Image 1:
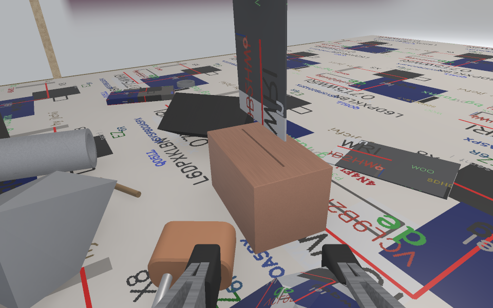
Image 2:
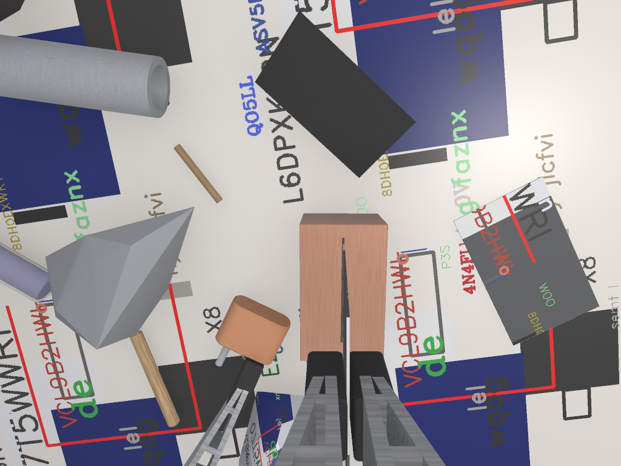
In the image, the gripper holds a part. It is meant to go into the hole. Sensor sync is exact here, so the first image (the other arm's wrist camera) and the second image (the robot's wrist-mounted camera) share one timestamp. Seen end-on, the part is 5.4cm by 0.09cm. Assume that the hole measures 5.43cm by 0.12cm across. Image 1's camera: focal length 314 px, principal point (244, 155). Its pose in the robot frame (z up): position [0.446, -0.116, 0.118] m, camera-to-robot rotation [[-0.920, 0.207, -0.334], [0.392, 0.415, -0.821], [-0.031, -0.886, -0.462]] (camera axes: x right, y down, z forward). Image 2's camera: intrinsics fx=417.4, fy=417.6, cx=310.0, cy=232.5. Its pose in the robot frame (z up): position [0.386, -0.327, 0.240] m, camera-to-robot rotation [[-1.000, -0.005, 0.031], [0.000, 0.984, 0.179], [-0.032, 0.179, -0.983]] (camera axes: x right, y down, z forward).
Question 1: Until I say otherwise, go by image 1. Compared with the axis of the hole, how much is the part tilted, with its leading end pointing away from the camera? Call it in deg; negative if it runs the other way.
1
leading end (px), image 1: (260, 122)
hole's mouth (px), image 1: (260, 145)
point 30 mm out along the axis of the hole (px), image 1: (259, 93)
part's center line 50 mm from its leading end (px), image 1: (256, 24)
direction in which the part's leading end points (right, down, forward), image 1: [0.06, 0.87, 0.48]
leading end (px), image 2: (343, 300)
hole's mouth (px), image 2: (342, 291)
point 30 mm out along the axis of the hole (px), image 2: (345, 313)
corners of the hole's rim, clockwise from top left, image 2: (341, 240), (344, 240), (343, 340), (340, 340)
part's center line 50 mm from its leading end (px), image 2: (345, 350)
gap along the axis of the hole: 14 mm
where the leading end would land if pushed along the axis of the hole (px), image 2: (342, 291)
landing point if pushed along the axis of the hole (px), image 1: (260, 145)
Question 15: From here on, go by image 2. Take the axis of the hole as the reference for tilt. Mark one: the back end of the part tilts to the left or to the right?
left
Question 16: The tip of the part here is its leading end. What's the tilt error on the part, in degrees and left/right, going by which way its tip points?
2° right
